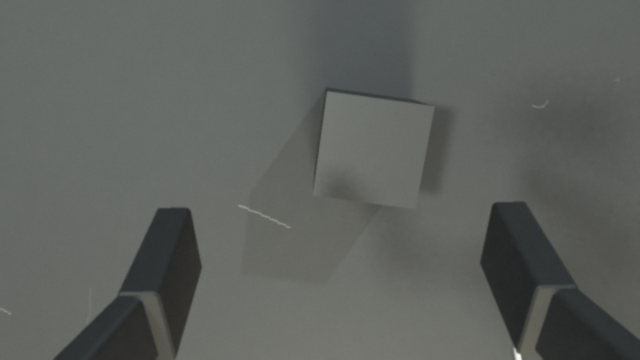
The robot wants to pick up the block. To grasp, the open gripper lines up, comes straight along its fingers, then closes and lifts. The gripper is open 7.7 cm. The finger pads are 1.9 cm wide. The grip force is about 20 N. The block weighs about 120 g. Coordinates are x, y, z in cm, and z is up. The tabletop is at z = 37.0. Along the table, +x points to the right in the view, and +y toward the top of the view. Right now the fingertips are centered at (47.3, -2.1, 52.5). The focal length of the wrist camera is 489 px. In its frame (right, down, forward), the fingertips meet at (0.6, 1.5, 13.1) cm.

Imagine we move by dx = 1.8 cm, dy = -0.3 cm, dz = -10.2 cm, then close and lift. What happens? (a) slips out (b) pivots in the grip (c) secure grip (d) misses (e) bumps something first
c

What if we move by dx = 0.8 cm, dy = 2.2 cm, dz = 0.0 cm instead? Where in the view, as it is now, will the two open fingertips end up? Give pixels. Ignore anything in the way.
(224, 157) and (524, 152)

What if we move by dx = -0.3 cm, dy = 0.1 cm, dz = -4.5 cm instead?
(219, 195) and (435, 191)

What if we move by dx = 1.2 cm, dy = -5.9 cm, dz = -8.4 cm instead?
(274, 299) and (441, 297)

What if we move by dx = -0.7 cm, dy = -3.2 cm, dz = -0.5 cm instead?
(185, 338) and (448, 334)
